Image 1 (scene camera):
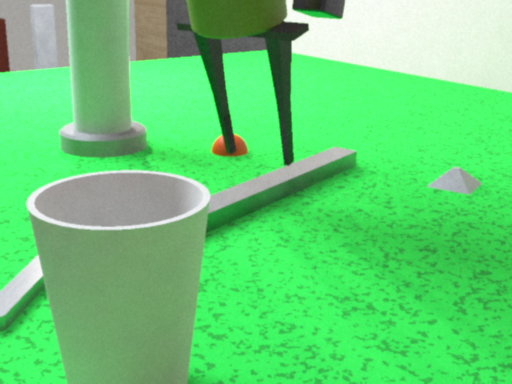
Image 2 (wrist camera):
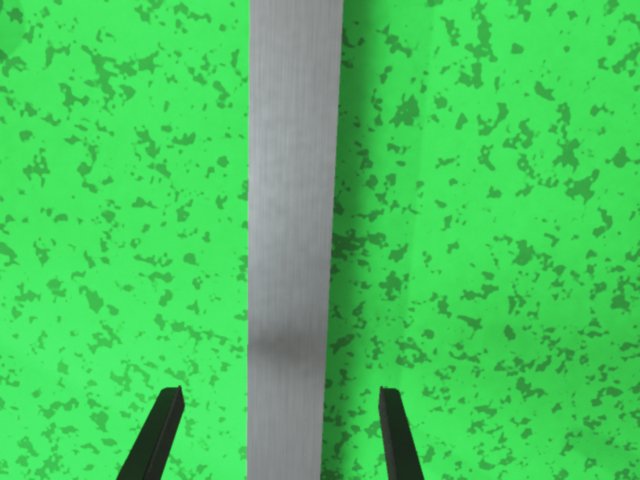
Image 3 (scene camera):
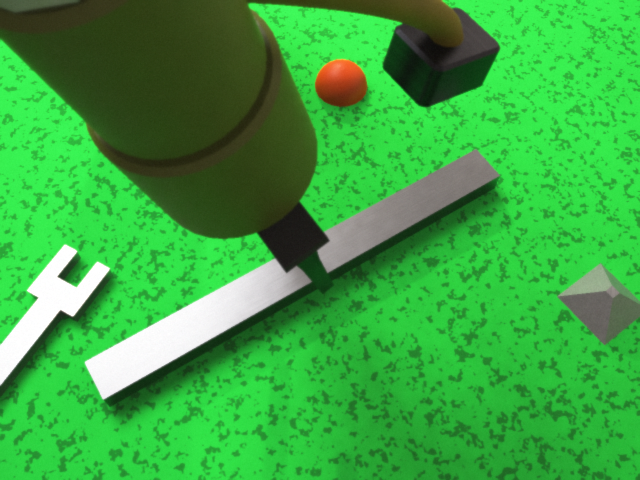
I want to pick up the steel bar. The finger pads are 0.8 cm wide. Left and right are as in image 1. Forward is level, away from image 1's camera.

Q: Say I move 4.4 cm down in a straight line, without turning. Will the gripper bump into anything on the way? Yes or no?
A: Yes
